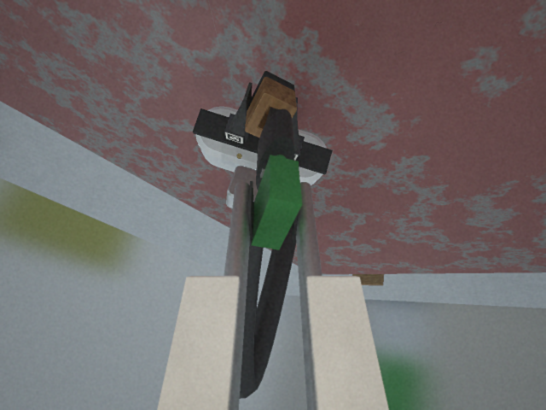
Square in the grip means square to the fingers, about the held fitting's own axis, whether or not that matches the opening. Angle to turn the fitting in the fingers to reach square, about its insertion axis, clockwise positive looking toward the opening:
-16°

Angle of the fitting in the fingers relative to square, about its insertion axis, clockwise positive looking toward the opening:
+16°

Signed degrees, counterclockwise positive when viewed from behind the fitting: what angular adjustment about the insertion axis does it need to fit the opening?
-11

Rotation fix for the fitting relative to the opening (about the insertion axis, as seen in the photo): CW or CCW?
CW

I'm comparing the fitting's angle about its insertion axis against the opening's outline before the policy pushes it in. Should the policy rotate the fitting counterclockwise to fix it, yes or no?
No.

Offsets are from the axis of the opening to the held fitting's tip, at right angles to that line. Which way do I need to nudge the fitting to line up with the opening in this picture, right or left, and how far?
Left, 2.4 mm

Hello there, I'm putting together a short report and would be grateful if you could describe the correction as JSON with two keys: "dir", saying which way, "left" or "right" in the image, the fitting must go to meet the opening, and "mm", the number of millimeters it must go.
{"dir": "left", "mm": 2.4}

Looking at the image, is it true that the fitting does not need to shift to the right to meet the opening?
Yes

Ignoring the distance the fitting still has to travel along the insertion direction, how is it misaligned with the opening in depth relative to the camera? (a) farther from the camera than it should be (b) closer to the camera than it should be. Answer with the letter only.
b

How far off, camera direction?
3.9 mm too close to the camera.
